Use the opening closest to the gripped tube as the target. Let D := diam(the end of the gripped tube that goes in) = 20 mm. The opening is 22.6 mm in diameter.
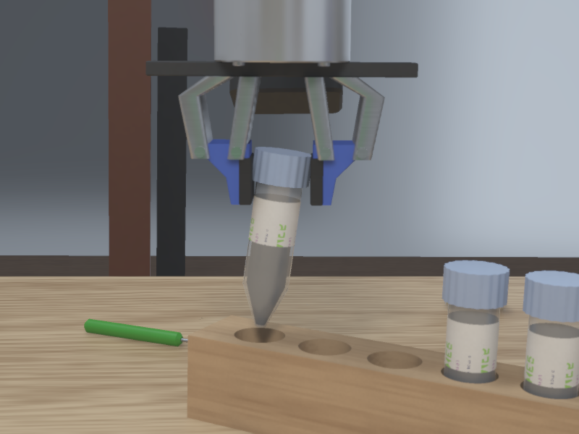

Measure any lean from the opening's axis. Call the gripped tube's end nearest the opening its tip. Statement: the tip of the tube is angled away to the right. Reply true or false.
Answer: false

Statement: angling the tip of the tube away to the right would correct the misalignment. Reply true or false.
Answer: true
